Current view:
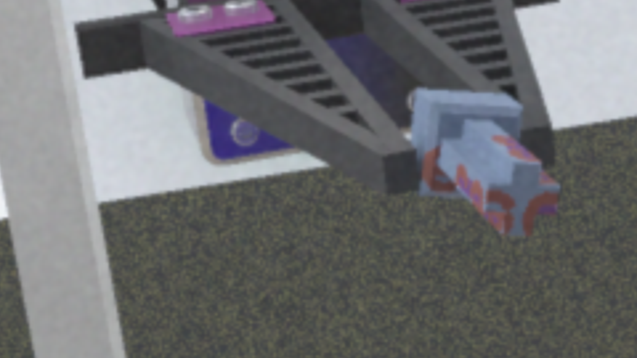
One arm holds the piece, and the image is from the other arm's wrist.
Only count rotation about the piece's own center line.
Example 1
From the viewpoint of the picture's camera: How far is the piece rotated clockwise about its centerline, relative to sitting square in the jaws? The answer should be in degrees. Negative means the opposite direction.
13.0
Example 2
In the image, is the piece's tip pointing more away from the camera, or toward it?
toward
